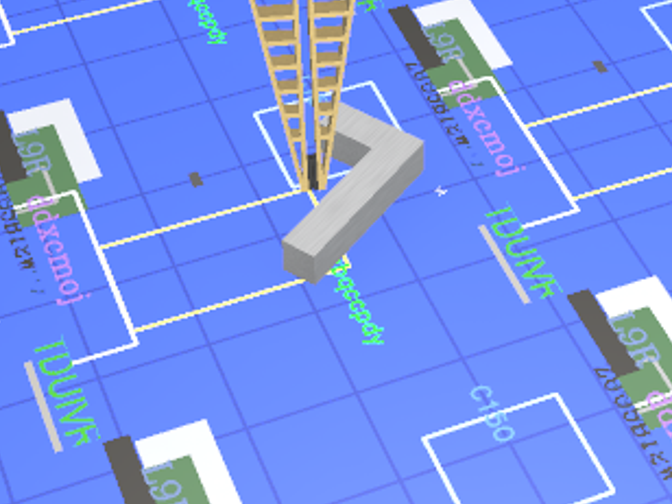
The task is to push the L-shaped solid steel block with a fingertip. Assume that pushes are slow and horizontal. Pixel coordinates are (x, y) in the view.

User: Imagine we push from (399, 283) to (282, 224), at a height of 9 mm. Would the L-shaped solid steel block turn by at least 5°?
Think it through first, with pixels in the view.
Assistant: In the view, it goes mostly left.
The center of mass is at (355, 186).
The push's line passes below the center of mass.
Pushing left, below the center of mass, turns it clockwise.
Answer: Yes
